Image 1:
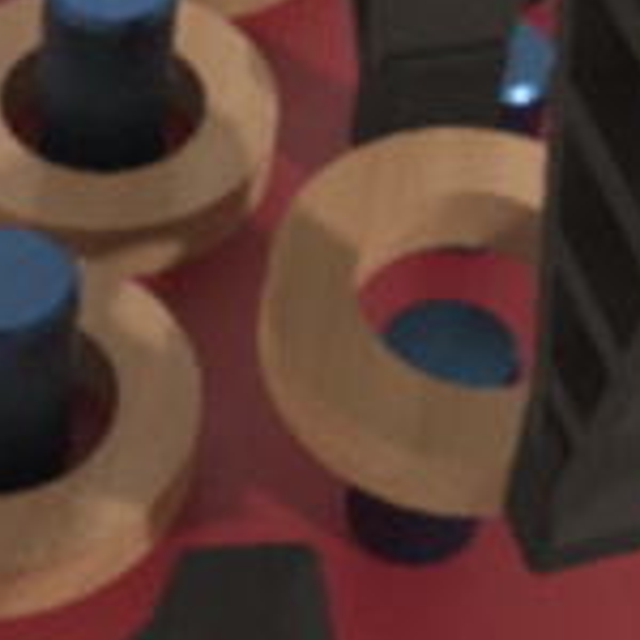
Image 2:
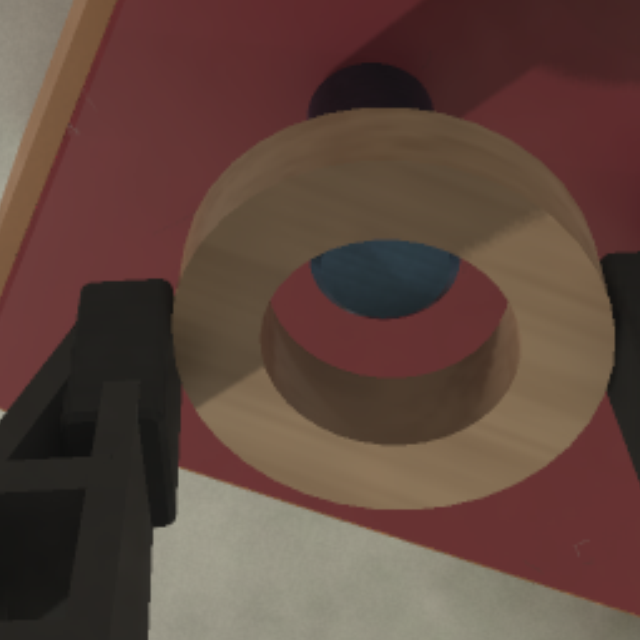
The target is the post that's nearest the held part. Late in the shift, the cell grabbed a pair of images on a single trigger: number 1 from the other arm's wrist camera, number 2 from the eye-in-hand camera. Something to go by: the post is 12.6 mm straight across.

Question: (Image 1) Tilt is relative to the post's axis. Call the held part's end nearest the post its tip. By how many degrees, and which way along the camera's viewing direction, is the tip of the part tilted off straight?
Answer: 2° away from the camera

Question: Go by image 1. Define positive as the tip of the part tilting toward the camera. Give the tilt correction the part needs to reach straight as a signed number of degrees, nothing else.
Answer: 2

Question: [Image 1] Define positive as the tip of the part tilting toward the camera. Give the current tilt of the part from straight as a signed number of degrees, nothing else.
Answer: -2

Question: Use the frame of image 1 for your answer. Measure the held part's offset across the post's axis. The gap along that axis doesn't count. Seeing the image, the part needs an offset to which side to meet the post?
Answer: The left

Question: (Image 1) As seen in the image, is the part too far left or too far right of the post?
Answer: Too far right

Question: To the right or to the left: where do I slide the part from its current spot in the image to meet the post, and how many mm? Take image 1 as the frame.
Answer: To the left, 1 mm
